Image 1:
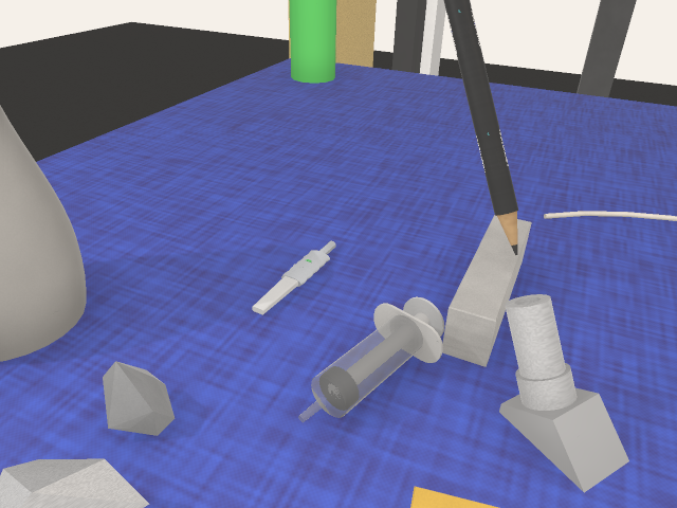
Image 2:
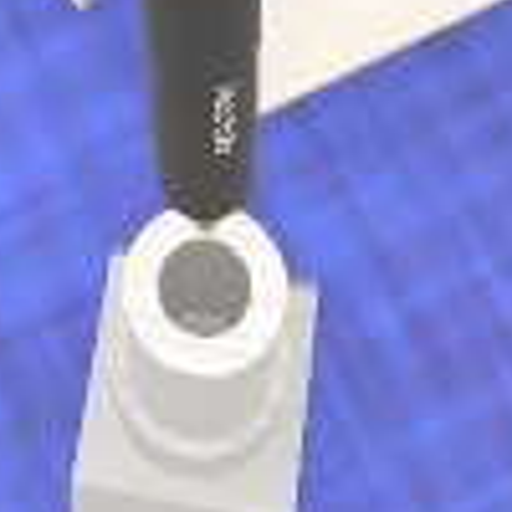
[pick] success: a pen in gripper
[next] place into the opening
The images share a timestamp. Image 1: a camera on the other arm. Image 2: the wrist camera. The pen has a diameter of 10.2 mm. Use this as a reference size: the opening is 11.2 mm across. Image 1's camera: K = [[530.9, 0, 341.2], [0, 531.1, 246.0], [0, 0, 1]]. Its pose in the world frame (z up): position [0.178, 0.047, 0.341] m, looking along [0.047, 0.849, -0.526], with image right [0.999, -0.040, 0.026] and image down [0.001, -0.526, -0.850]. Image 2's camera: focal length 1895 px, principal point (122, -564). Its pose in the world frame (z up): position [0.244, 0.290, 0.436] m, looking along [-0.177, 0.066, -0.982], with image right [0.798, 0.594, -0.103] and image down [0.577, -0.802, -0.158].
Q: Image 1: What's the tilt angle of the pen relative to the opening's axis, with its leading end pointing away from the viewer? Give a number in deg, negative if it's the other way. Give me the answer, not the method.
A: 1
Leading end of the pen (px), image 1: (516, 255)
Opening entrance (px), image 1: (527, 300)
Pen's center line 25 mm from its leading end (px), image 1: (503, 199)
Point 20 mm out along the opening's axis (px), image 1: (517, 257)
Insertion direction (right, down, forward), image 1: [0.24, 0.97, 0.08]
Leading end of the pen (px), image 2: (207, 229)
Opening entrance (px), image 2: (204, 286)
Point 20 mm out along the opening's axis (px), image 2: (207, 234)
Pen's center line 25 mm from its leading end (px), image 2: (205, 150)
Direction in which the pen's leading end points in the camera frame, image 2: [0.04, 0.64, 0.77]
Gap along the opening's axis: 20.9 mm
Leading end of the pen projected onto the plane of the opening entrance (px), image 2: (203, 284)
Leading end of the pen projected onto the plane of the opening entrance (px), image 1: (526, 300)
